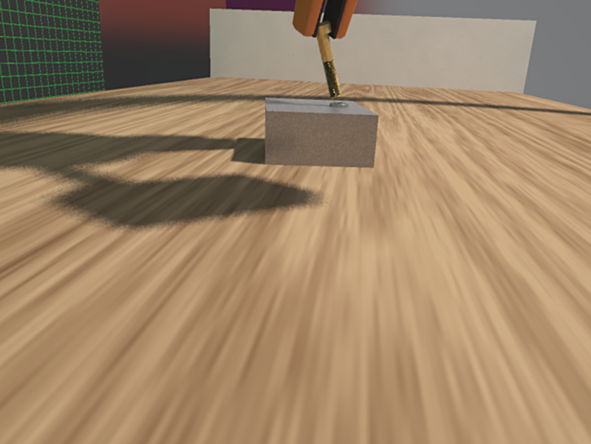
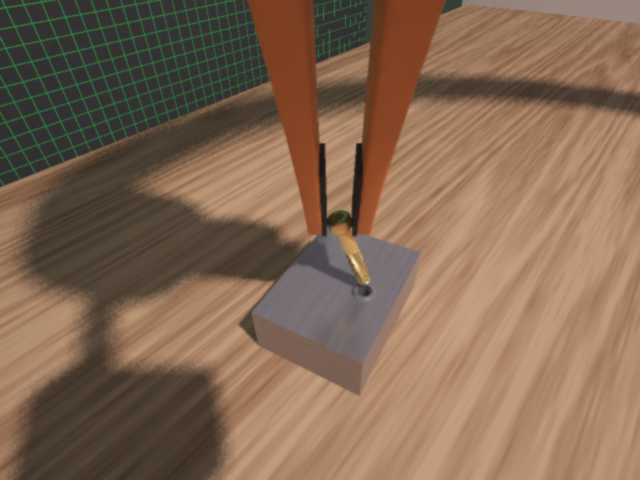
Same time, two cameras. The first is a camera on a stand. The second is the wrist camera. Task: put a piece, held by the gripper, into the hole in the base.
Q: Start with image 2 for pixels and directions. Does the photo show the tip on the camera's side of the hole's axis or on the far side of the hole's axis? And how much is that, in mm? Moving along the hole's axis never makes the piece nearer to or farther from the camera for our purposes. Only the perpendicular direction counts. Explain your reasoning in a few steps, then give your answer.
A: Image 2: tip at (363, 279), hole at (364, 290)
Image 1: tip at (335, 96), hole at (339, 102)
Let g be the gap along the axis, d the offset away from image 2's camera, and s the offset to the right in image 2
s ≈ -0.5 mm
In image 2 it looks 4.4 mm out along the axis: 0.67 g + 0.75 d = 4.4
In image 1 it looks 3.2 mm out along the axis: 1.0 g + 0.07 d + 0.04 s = 3.2
Solving: g = 3.0 mm, d = 3.2 mm
Answer: 3.2 mm to the far side

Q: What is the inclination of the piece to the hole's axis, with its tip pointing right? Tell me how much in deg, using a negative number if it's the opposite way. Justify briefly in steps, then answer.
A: Tip at (363, 279)
30 mm back along its center line: (341, 226)
If it were straight, that would be at (368, 223)
The difference has a component of 26.5 px left
At about 2.7 px/mm, that's 26.5 / 2.7 = 9.8 mm
Its top leans asin(9.8 / 30) = 19° that way, so its tip points right
Answer: +19

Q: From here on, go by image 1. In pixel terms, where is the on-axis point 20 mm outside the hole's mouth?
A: (342, 60)

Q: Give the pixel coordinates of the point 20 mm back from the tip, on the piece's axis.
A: (326, 55)

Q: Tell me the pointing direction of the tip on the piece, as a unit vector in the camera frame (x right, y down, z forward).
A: [0.25, 0.86, 0.46]

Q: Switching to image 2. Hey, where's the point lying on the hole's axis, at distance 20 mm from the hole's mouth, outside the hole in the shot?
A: (367, 255)

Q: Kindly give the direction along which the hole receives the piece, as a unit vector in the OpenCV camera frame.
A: [0.02, 0.75, 0.66]

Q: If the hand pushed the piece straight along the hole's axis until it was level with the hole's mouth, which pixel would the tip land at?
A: (363, 284)

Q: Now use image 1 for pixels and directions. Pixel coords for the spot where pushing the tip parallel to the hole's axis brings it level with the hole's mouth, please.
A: (335, 102)

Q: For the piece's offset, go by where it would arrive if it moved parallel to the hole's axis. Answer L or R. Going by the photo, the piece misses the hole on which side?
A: L

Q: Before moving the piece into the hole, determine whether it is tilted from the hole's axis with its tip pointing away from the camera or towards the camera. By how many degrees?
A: 11 degrees away

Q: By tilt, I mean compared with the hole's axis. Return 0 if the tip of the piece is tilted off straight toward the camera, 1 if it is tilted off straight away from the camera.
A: 1
